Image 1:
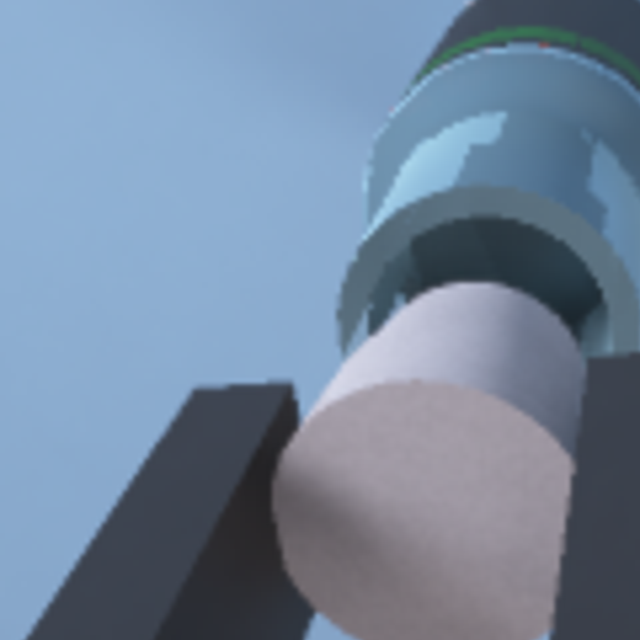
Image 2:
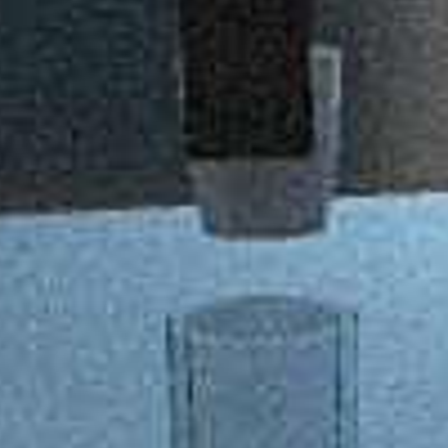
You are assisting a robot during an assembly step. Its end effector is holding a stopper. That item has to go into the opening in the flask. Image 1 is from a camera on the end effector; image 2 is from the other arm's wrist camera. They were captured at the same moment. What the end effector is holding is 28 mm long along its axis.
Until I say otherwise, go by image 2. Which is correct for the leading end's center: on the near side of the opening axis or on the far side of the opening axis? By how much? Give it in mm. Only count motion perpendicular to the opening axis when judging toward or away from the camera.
1.0 mm to the near side
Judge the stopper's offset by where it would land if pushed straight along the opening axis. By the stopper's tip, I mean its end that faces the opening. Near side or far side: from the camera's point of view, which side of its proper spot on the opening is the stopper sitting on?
Near side
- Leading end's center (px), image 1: (480, 382)
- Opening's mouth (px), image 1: (488, 332)
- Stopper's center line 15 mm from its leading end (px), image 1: (455, 454)
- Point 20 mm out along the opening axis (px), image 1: (465, 413)
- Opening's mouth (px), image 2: (262, 318)
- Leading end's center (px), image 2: (265, 228)
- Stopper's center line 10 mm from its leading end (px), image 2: (263, 167)
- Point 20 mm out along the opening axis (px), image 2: (258, 199)
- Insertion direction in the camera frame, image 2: [0.02, 0.97, 0.26]
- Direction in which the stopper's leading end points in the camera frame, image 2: [0.02, 0.97, 0.23]
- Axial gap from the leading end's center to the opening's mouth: 15.4 mm
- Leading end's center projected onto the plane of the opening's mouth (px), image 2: (268, 320)
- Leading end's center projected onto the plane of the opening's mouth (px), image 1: (497, 322)
